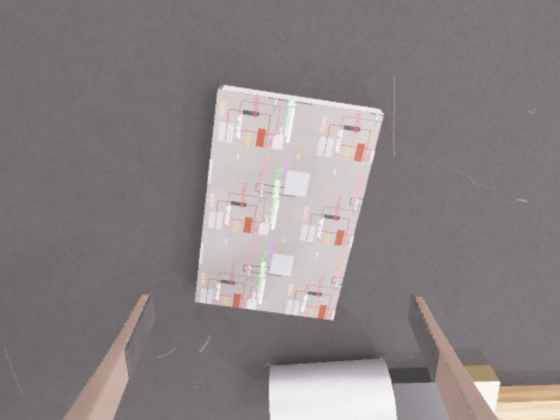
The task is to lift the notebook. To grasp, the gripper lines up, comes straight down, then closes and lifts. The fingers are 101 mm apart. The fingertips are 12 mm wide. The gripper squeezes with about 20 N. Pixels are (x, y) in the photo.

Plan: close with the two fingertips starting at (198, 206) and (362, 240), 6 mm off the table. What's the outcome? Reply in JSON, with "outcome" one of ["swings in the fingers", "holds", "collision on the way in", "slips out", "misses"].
{"outcome": "holds"}
